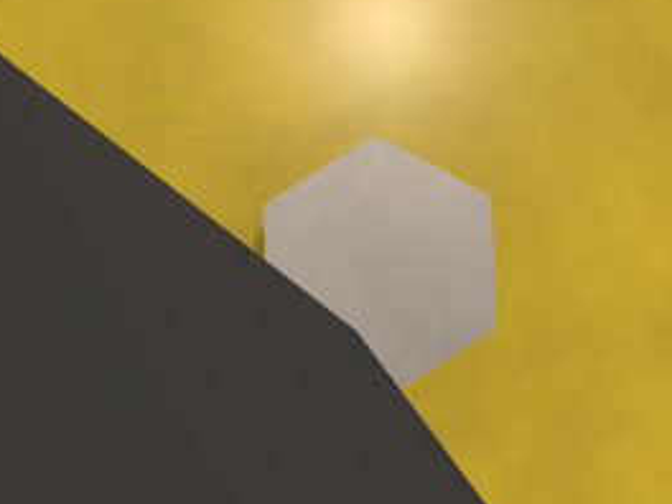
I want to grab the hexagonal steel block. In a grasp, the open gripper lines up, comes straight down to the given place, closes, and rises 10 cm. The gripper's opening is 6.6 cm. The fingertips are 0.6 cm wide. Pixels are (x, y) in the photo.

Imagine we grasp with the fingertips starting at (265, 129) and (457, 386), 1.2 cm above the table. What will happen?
It's held firmly, and lifts cleanly.
